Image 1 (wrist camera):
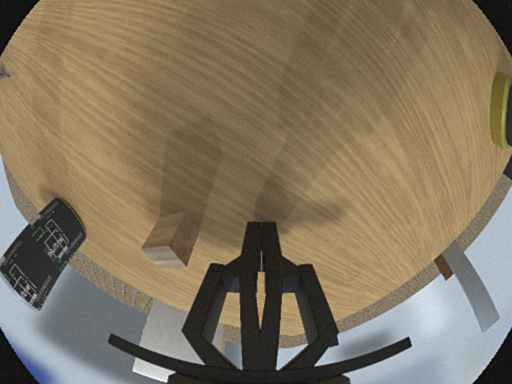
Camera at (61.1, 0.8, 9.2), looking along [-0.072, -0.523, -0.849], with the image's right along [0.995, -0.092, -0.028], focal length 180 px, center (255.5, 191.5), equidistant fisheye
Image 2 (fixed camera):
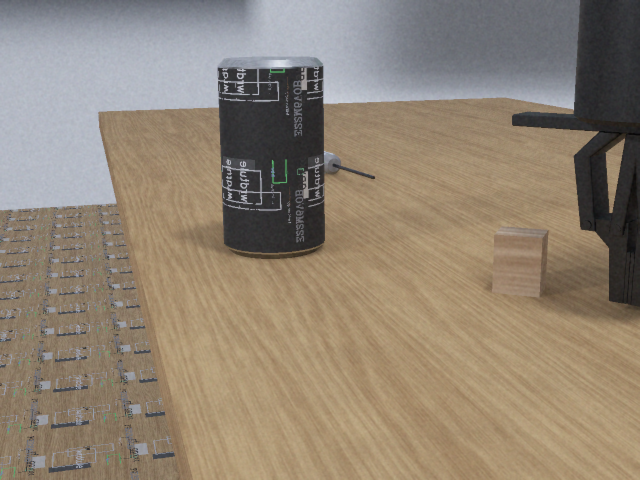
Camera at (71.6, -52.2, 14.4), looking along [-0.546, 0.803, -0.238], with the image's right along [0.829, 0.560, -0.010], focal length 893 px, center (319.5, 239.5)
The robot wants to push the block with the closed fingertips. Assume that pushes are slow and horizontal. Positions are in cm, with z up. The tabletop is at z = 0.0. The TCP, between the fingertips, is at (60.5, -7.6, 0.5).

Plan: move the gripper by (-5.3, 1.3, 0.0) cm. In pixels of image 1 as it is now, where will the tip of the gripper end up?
(182, 219)

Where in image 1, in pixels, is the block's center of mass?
(171, 240)

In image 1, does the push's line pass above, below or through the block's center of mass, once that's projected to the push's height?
Above it

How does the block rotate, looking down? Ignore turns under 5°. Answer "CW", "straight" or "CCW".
CCW
